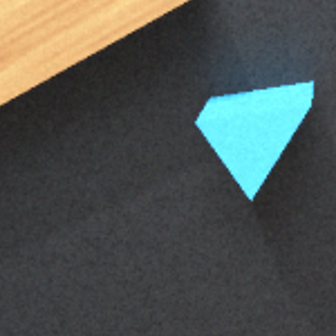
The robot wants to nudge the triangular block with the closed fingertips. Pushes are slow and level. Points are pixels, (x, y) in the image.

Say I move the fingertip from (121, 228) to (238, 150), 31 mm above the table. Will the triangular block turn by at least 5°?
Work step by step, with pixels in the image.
In the image, it goes mostly right.
The center of mass is at (256, 129). Projected to the push's height, it's at (253, 140).
The push's line passes through the center of mass.
Pushing right, through the center of mass, slides it with almost no turn.
Answer: No
